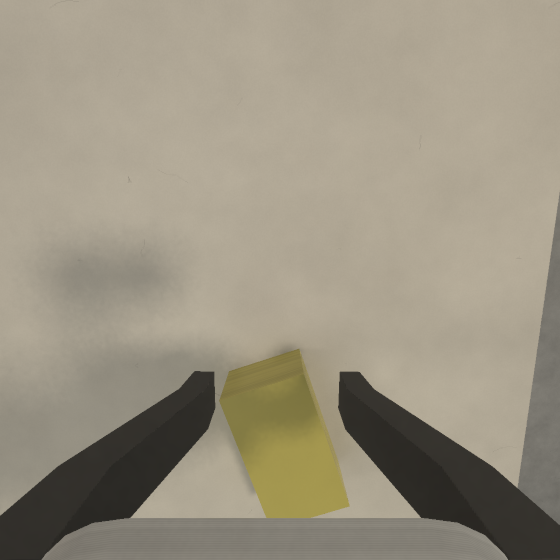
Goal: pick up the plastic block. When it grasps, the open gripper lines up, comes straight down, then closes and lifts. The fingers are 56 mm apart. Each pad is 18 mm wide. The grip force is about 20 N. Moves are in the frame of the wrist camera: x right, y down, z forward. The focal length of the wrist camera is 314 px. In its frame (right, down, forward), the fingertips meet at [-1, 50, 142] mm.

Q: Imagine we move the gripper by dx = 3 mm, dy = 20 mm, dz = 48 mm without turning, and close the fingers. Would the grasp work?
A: No

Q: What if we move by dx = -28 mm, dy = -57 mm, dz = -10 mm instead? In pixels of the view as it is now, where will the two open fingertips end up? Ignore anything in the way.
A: [144, 262] and [277, 262]

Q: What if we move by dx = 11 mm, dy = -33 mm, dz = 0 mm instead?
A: [240, 316] and [364, 316]

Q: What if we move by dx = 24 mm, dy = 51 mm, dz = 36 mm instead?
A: [270, 458] and [369, 458]

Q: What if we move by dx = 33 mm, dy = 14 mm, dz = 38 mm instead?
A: [286, 390] and [383, 390]

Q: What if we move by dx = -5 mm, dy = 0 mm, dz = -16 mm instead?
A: [194, 403] and [334, 404]

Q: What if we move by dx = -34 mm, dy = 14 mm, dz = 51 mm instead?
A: [177, 383] and [268, 383]

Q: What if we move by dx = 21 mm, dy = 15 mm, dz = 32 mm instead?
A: [264, 397] and [366, 397]

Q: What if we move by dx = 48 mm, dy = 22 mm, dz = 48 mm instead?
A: [310, 398] and [403, 398]
